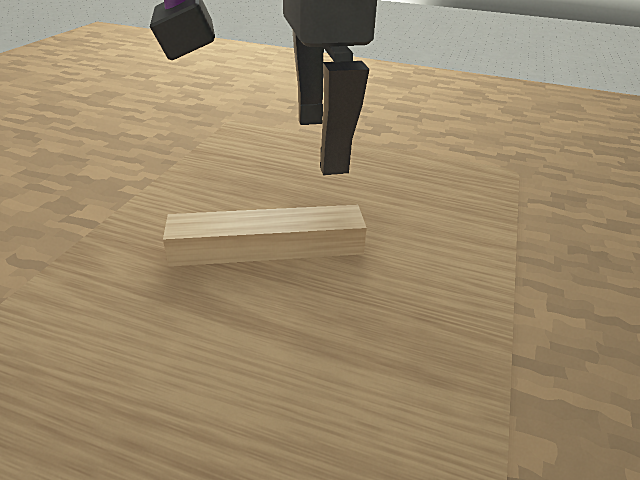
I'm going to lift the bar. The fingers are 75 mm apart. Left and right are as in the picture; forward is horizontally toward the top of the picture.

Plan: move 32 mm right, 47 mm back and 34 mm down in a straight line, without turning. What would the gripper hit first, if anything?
The bar
